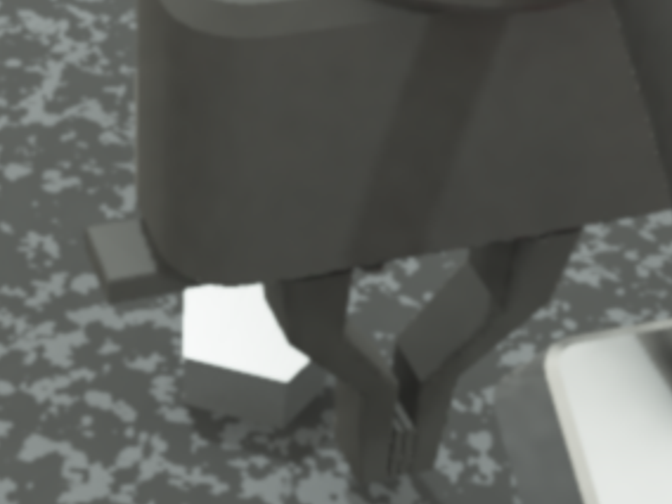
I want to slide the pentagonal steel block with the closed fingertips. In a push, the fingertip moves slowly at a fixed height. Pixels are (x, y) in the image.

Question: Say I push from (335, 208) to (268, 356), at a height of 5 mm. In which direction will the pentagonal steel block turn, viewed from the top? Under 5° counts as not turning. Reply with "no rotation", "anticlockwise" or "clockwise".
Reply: no rotation
